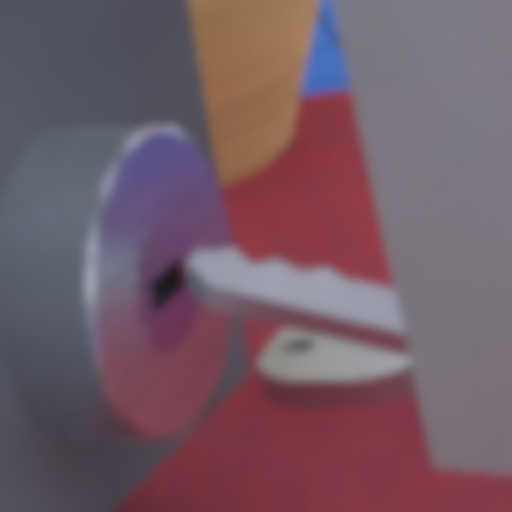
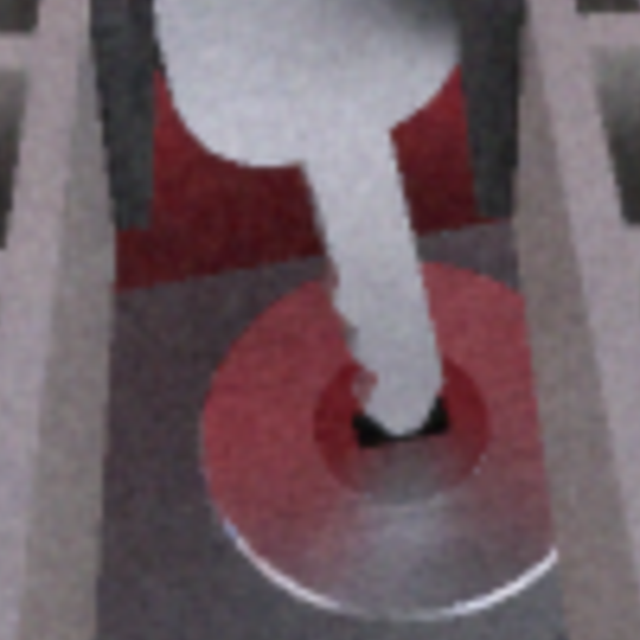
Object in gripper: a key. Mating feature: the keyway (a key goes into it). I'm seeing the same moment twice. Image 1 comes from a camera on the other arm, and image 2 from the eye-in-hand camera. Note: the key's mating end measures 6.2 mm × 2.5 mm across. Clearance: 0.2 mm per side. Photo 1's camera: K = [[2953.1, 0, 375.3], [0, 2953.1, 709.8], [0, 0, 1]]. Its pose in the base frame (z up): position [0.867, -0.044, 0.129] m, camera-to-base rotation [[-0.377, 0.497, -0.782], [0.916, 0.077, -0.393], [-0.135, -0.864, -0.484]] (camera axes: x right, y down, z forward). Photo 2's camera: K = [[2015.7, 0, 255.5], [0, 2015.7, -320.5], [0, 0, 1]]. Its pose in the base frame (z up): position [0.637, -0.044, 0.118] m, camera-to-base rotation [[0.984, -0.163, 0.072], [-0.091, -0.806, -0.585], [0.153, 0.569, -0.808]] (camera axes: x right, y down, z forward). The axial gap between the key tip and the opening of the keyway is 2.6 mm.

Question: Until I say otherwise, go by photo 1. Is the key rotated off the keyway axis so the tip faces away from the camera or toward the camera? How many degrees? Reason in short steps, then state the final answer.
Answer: If it were straight, the key would be seen about 63° from end-on
It's seen about 74° from end-on
Its tail end leans 74 - 63 = 11° away from the camera, so its tip points toward the camera
=> toward, 11 degrees
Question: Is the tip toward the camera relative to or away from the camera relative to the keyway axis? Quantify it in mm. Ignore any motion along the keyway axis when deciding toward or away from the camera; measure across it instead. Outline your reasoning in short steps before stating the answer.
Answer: Photo 1: tip at (191, 269), keyway at (167, 284)
Photo 2: tip at (402, 419), keyway at (401, 423)
Let g be the gap along the axis, d the offset away from photo 1's camera, and s the offset downward in photo 1
s ≈ -1.4 mm
In photo 1 it looks 2.1 mm out along the axis: 0.89 g + 0.46 d = 2.1
In photo 2 it looks 0.1 mm across the axis (right is positive): -0.97 d + 0.26 s = 0.1
Solving: g = 2.6 mm, d = -0.5 mm
=> toward, 0.5 mm
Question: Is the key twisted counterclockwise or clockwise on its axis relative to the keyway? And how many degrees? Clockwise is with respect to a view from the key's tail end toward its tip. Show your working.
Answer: Across its tip, its midline runs from (191, 280) to (191, 257)
Matched to the keyway, that would run from (190, 282) to (192, 256)
So it's rolled about 11° counterclockwise
=> counterclockwise, 11 degrees
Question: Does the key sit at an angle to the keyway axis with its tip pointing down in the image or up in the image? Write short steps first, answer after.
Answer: Tip at (191, 269)
10 mm back along its center line: (297, 295)
If it were straight, that would be at (293, 271)
The difference has a component of 24.0 px down in the image
At about 11.49 px/mm, that's 24.0 / 11.49 = 2.1 mm
Its tail end leans asin(2.1 / 10) = 12° that way, so its tip points up in the image
=> up
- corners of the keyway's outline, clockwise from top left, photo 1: (148, 283), (180, 255), (185, 285), (153, 314)
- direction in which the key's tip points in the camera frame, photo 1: [-0.95, -0.26, 0.19]
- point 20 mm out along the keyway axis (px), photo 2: (385, 236)
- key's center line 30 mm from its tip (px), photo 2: (315, 44)
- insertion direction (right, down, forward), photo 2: [0.09, 0.81, 0.58]
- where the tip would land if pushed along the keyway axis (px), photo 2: (404, 442)
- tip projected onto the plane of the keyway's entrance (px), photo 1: (164, 268)
